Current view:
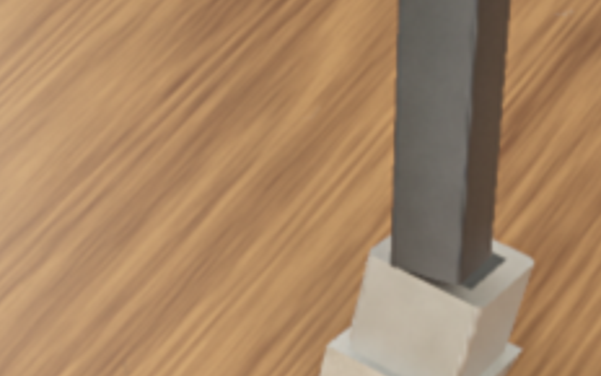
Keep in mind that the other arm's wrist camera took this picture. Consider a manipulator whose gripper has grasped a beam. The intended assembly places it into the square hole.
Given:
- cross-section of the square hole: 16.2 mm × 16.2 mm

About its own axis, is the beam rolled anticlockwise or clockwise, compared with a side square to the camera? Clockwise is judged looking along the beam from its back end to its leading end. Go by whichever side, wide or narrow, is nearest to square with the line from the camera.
clockwise
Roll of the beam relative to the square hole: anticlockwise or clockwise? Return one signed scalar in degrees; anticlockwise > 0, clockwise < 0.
1
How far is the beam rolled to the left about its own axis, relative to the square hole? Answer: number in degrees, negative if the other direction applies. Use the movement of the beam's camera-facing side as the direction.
-1
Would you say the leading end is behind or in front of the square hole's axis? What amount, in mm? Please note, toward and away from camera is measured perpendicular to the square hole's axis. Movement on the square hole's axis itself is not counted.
5.6 mm in front
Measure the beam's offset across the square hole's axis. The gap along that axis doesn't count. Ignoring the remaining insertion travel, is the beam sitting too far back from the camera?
No.
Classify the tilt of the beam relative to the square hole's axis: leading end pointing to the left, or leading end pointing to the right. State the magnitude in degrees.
11° right
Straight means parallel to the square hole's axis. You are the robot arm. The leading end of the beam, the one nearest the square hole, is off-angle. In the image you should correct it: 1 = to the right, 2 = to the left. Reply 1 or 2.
2
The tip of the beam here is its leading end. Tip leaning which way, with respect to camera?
Toward the camera.
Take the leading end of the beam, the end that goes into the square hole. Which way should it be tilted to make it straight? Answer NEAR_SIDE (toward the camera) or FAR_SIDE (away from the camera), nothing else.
FAR_SIDE
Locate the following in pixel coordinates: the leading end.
(441, 259)
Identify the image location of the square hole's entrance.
(453, 256)
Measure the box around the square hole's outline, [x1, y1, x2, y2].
[398, 225, 507, 290]
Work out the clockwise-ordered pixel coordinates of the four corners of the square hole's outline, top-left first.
(398, 254), (437, 225), (507, 259), (471, 290)
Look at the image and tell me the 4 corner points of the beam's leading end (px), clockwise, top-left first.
(387, 265), (424, 235), (493, 253), (459, 286)
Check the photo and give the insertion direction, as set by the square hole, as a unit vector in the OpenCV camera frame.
[-0.22, 0.78, 0.59]
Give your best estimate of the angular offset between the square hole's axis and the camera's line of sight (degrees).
60
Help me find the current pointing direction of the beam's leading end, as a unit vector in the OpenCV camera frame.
[-0.03, 0.83, 0.55]
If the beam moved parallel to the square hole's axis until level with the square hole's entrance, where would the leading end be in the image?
(439, 267)
